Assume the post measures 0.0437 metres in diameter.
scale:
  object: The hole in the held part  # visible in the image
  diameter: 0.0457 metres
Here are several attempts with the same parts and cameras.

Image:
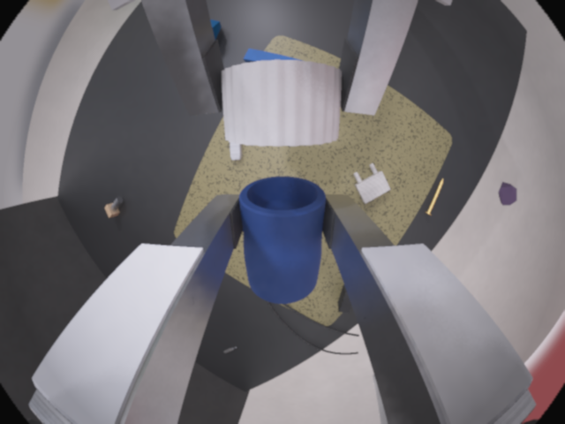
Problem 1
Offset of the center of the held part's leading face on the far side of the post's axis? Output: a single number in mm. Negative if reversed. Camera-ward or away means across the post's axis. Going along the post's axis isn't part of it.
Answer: 2.3

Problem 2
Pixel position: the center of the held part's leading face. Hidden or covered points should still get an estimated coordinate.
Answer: (281, 134)

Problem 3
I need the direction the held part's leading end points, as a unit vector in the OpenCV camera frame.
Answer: [0.00, 0.85, 0.52]

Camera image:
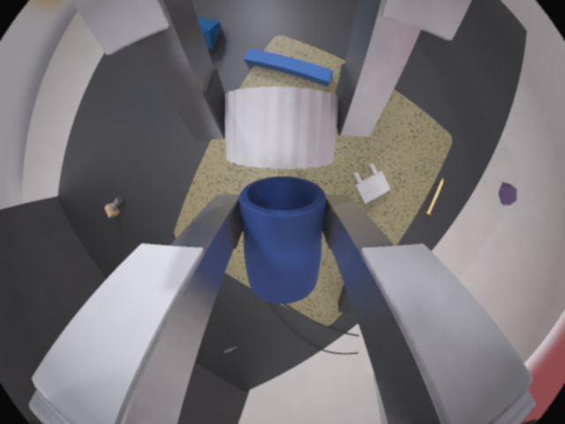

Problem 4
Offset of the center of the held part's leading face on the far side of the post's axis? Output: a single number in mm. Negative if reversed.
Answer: 3.7

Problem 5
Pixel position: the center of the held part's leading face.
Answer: (279, 155)

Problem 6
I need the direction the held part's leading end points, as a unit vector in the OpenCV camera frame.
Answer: [-0.03, 0.90, 0.44]

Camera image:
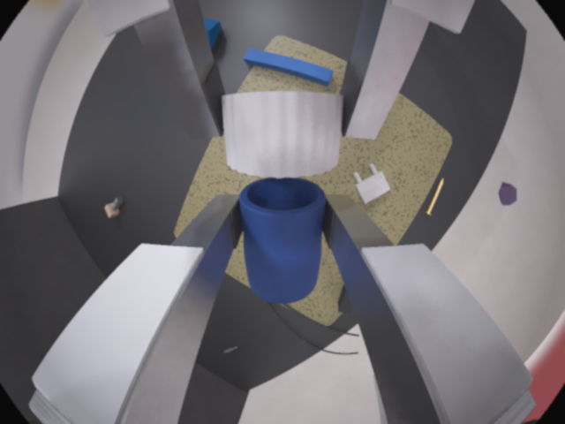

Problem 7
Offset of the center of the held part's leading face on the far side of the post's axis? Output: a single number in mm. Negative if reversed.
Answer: 0.0

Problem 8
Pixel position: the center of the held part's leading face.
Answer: (282, 157)

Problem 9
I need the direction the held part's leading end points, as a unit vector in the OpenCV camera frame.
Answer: [0.00, 0.85, 0.53]

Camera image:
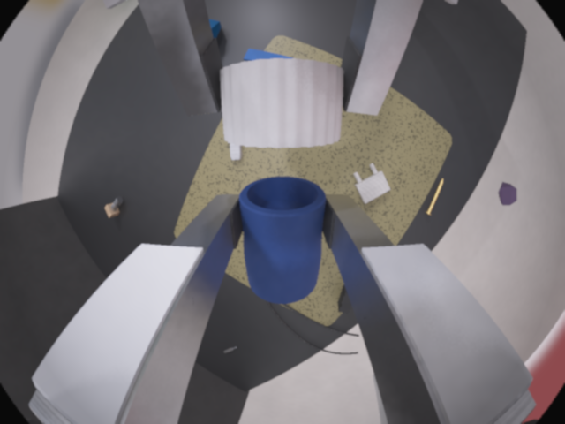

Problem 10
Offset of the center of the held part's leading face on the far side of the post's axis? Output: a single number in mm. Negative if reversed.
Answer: 0.0

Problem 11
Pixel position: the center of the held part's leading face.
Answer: (282, 134)

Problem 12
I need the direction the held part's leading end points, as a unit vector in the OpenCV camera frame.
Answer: [0.00, 0.85, 0.53]

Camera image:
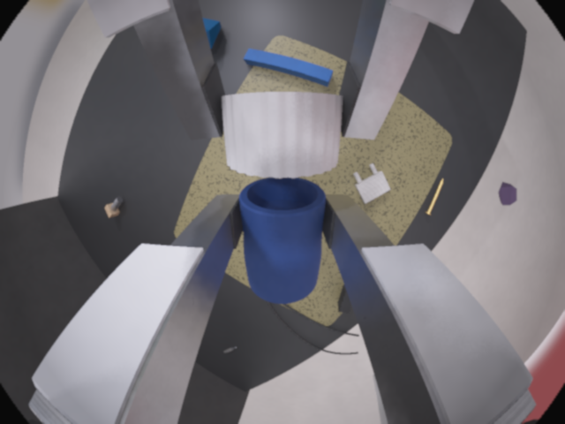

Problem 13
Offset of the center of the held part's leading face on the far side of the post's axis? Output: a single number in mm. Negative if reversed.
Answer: 0.2

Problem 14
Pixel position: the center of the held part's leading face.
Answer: (282, 157)

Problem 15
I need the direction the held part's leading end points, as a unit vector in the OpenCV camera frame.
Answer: [0.00, 0.85, 0.53]

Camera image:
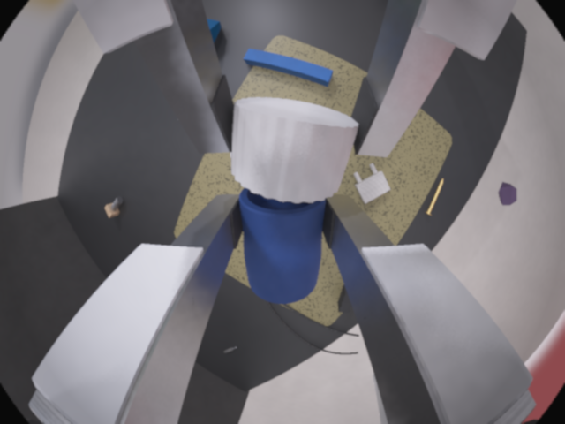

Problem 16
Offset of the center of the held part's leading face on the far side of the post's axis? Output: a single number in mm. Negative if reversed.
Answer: -1.9

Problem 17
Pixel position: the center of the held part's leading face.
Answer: (286, 170)

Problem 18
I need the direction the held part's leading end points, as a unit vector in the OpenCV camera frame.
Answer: [-0.15, 0.77, 0.62]

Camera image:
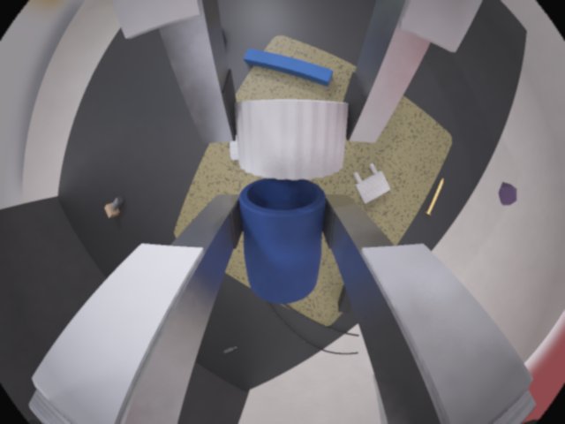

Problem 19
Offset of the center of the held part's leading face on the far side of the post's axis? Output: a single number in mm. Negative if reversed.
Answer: 6.0

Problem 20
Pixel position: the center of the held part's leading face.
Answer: (291, 159)

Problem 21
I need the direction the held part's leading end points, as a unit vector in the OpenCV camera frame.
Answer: [0.00, 0.85, 0.53]

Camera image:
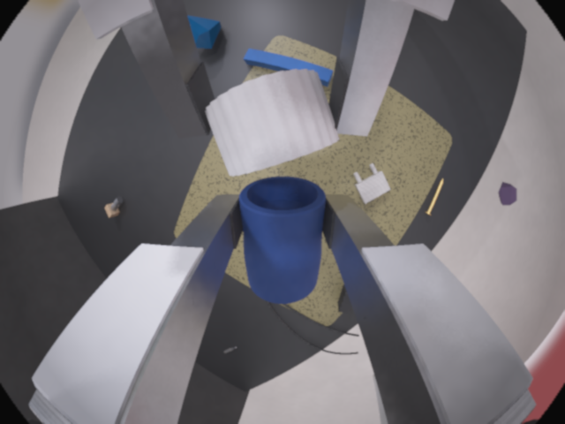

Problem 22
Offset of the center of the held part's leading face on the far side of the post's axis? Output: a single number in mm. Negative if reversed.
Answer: -2.9

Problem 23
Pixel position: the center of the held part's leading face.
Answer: (283, 154)

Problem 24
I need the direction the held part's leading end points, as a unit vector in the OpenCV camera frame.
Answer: [0.32, 0.88, 0.36]
